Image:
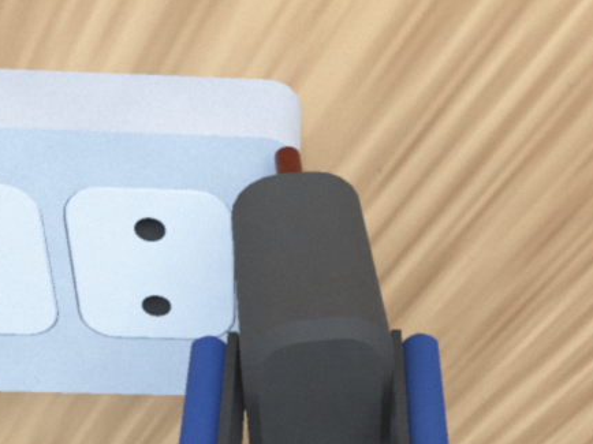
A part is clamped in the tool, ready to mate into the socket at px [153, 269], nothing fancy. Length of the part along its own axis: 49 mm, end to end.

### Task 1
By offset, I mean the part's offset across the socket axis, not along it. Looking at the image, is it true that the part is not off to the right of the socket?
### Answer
No
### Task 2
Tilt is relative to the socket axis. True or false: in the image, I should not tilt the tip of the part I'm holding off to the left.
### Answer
True
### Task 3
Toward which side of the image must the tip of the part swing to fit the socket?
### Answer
Right
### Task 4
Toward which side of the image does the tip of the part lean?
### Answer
Left
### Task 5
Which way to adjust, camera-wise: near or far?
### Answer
Far.
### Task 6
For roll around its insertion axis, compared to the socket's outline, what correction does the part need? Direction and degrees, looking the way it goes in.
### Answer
Clockwise 3°
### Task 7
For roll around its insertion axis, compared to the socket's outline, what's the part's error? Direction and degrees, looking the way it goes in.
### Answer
Counterclockwise 3°
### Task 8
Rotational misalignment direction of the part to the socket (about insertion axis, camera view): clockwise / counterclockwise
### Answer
counterclockwise
